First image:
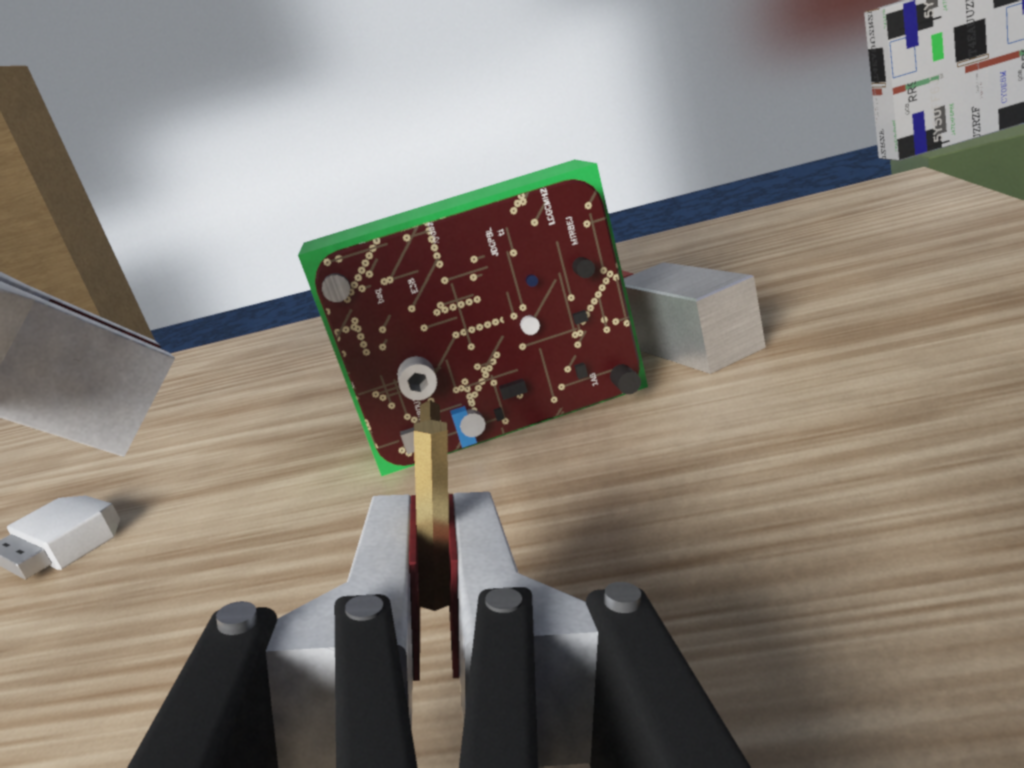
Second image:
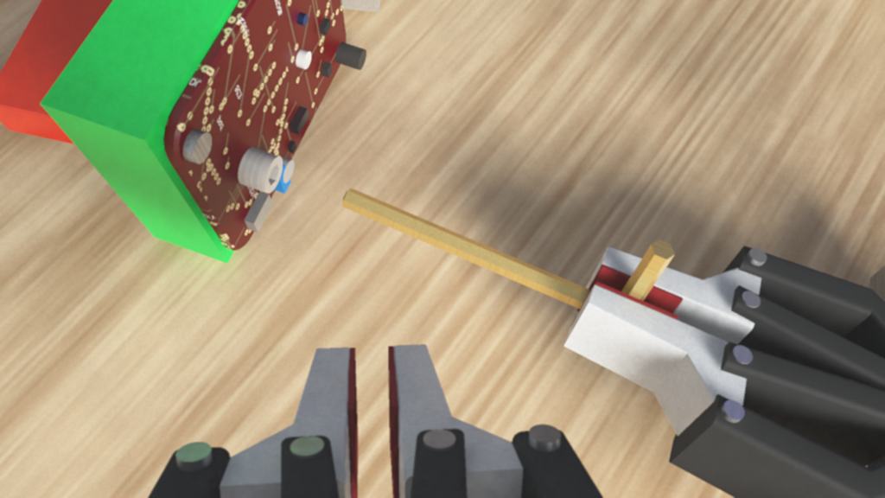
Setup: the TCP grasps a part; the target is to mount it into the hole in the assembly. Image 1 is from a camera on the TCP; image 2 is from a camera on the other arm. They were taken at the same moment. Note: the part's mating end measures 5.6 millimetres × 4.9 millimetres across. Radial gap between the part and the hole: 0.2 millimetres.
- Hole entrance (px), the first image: [417, 382]
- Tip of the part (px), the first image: [430, 409]
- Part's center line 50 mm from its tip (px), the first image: [432, 502]
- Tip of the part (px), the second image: [346, 197]
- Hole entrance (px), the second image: [273, 175]
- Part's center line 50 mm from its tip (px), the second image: [518, 270]
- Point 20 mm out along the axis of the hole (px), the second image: [342, 198]
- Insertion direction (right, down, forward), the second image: [-0.94, -0.33, 0.10]
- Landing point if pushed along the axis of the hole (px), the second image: [276, 172]
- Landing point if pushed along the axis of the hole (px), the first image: [423, 384]
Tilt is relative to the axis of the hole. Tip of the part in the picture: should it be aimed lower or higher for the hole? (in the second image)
lower
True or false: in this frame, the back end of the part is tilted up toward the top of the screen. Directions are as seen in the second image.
False
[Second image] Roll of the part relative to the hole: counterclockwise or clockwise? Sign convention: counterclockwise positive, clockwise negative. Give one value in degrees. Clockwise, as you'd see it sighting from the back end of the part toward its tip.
-16
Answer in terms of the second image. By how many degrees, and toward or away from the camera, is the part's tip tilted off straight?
2 degrees, away from the camera.
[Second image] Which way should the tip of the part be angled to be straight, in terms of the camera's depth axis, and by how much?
Toward the camera, 2°
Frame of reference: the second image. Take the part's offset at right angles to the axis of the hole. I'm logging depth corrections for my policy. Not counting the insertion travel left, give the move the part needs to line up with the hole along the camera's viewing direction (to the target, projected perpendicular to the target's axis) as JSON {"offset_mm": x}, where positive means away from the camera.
{"offset_mm": -1.5}
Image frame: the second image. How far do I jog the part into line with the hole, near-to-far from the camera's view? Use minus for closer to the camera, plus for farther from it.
-1.5 mm
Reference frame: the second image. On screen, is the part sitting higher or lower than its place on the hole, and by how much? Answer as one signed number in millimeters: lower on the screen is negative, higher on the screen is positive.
+0.8 mm
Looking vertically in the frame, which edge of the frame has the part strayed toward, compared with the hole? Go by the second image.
The top edge
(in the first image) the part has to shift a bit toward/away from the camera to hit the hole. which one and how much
toward, 1.0 mm
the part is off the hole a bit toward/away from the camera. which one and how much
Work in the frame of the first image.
away, 1.0 mm
